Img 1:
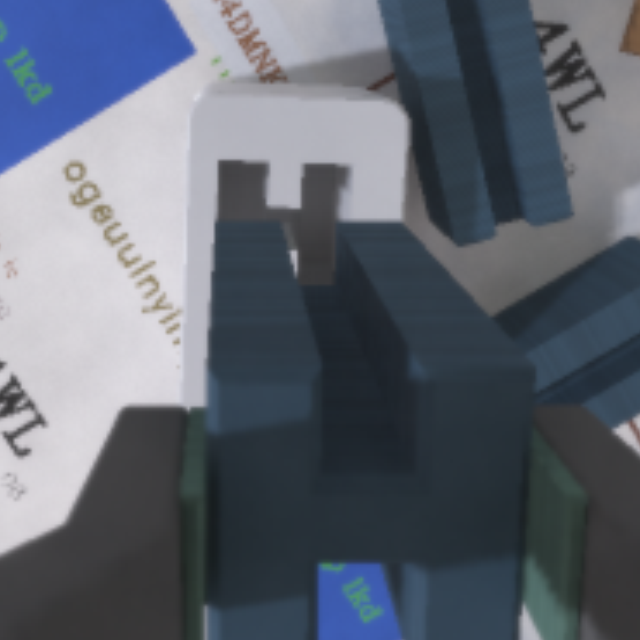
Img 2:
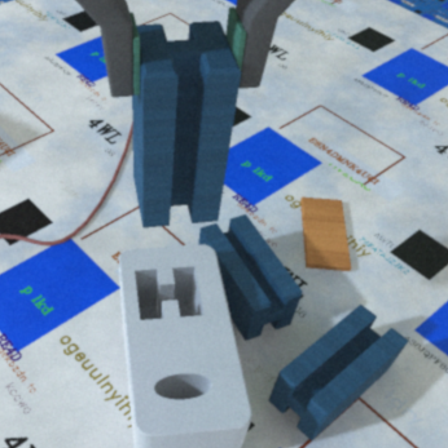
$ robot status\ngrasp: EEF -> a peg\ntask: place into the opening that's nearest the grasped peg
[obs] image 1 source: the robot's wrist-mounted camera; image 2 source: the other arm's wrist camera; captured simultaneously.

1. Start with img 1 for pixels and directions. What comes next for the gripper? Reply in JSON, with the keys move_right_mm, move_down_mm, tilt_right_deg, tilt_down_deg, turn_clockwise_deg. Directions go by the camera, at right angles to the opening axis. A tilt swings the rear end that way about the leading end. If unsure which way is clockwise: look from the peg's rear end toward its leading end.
{"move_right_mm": -0.1, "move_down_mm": 0.1, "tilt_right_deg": 0, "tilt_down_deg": 0, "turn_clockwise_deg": 2}
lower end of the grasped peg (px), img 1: (306, 308)
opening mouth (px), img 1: (282, 229)
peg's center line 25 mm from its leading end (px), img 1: (321, 362)
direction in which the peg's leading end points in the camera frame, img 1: [0.00, -0.16, 0.99]
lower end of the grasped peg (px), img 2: (174, 200)
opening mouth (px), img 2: (168, 292)
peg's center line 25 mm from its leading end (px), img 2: (177, 152)
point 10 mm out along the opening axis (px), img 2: (169, 280)
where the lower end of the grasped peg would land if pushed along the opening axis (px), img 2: (168, 292)
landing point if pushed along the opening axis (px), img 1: (283, 228)
